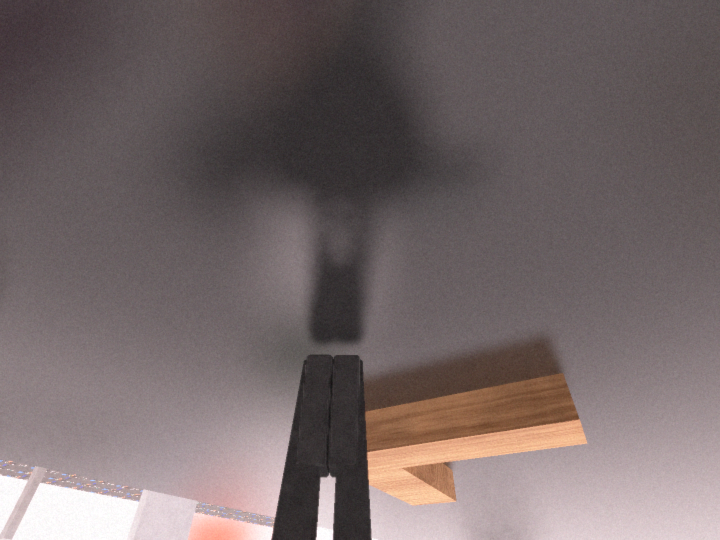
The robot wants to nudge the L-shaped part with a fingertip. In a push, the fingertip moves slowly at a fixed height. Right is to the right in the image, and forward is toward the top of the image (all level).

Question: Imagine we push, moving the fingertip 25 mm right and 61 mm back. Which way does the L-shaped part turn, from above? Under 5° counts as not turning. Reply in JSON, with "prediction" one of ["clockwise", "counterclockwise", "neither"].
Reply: {"prediction": "neither"}

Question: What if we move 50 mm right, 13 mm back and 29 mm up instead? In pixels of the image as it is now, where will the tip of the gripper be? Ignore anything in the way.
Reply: [507, 478]
